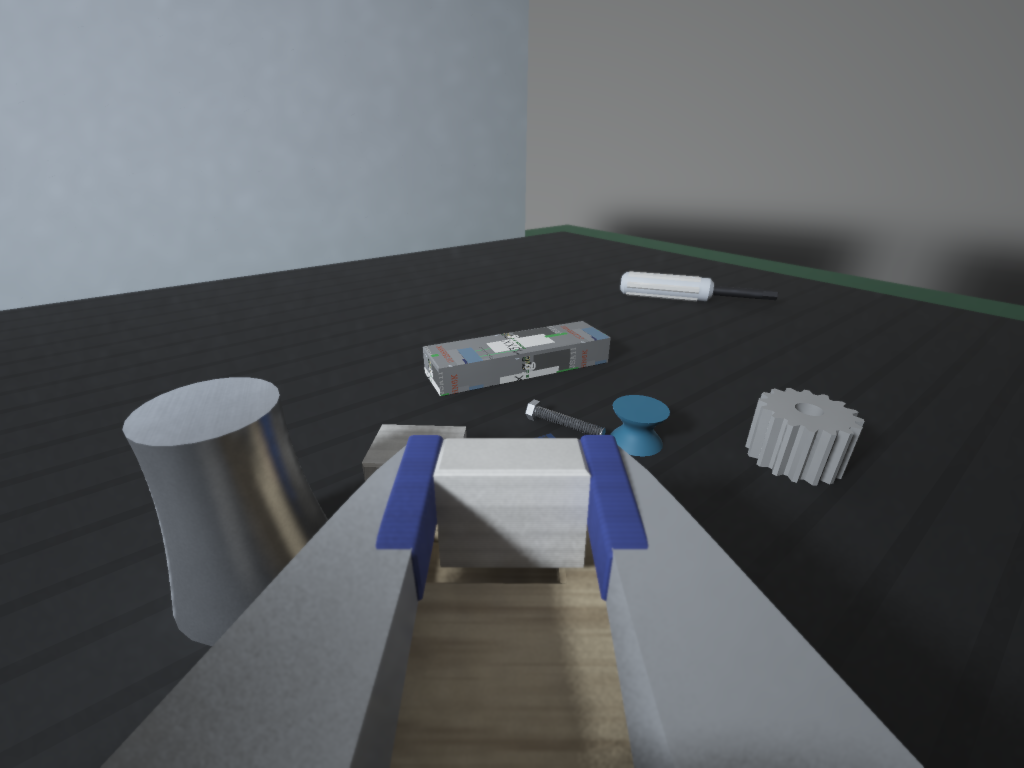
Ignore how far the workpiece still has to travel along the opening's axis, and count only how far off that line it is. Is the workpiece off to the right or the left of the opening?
It's off to the right.
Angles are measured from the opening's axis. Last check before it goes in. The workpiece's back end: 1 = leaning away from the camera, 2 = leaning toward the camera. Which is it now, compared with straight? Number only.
1
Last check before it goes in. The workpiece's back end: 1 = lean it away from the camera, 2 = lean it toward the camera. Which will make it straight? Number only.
2
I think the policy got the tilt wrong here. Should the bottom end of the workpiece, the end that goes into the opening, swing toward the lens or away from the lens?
away
